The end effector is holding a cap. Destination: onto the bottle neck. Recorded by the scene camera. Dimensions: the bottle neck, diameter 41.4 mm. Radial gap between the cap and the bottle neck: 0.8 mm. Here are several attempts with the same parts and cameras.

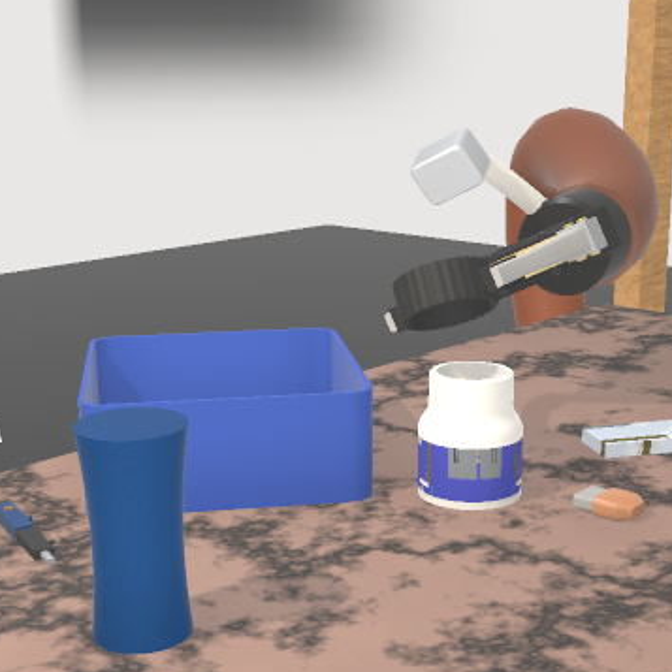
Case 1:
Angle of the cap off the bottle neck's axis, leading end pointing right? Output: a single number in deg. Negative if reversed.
14
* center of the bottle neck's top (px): (471, 370)
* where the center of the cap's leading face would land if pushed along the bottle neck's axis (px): (449, 367)
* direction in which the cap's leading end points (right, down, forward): [0.21, 0.95, -0.22]

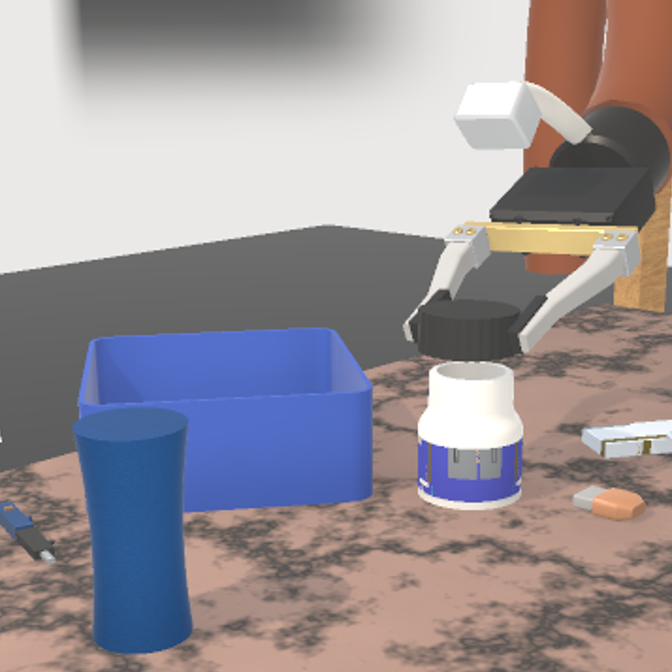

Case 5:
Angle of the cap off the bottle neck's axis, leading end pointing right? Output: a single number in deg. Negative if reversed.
0
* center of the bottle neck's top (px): (471, 370)
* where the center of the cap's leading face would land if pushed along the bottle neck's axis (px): (467, 371)
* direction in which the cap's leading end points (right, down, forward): [0.00, 0.96, 0.26]

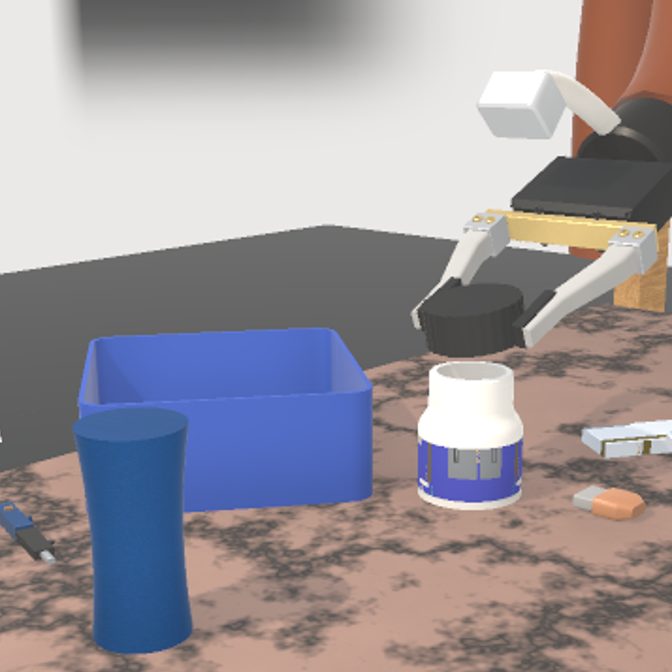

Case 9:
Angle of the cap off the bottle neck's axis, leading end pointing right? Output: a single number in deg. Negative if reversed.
8
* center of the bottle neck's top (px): (471, 370)
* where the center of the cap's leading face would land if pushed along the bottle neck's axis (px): (475, 371)
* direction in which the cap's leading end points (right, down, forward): [0.16, 0.92, 0.37]

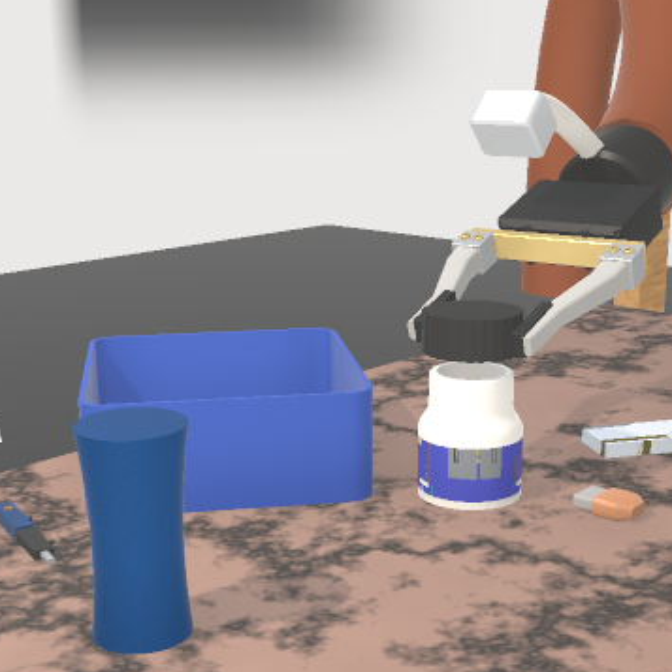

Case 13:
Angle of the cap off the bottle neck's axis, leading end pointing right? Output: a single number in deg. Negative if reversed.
0
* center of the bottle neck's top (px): (471, 370)
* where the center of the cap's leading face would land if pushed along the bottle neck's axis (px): (471, 370)
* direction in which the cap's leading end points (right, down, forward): [0.01, 0.96, 0.27]

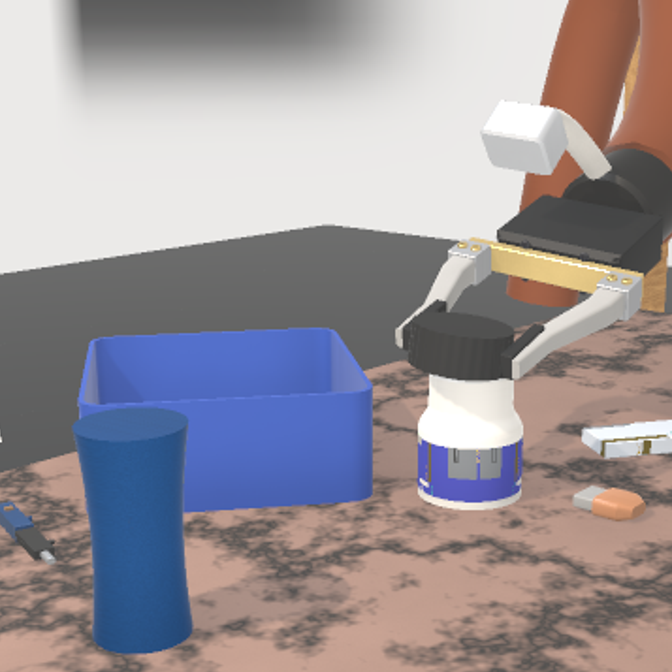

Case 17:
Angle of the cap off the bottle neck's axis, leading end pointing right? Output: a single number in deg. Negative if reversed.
-7
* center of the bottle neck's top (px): (471, 370)
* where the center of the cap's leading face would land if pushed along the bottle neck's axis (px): (457, 377)
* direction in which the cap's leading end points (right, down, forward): [-0.10, 0.95, 0.30]
